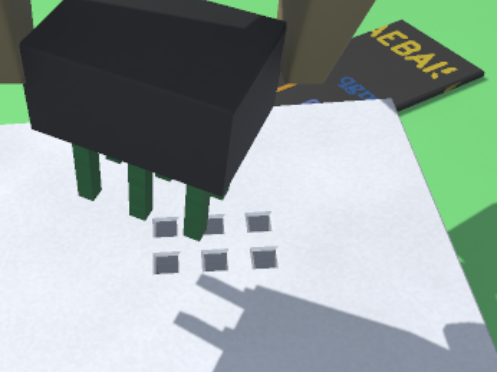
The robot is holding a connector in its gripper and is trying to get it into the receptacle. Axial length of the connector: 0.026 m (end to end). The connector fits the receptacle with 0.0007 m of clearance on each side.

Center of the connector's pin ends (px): (154, 192)
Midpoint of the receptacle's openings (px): (214, 241)
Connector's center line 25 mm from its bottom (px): (155, 40)
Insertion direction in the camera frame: [0.08, 0.67, 0.74]
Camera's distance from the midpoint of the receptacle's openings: 11.0 cm
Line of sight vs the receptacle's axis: 42 degrees
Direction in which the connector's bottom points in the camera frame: [0.00, 0.62, 0.78]
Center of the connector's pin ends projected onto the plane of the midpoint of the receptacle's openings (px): (163, 275)
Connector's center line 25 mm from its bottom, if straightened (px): (136, 31)
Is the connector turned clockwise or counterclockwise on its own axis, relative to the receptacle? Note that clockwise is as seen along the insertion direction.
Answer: Clockwise
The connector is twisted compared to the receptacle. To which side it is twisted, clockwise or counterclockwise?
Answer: Clockwise
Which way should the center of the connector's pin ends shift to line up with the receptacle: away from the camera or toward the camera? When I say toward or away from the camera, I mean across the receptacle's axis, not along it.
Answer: Away
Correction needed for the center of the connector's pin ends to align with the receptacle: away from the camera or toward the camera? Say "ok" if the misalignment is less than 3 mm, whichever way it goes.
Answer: Away
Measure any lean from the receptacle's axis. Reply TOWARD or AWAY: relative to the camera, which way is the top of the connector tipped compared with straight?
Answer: TOWARD
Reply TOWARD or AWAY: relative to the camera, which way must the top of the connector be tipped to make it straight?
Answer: AWAY
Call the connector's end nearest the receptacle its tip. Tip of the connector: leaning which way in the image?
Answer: Left
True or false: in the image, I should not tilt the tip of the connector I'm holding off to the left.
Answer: True
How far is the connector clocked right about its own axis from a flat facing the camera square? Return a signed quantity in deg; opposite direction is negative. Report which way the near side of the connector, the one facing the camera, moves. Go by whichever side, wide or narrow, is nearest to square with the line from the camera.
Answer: -26
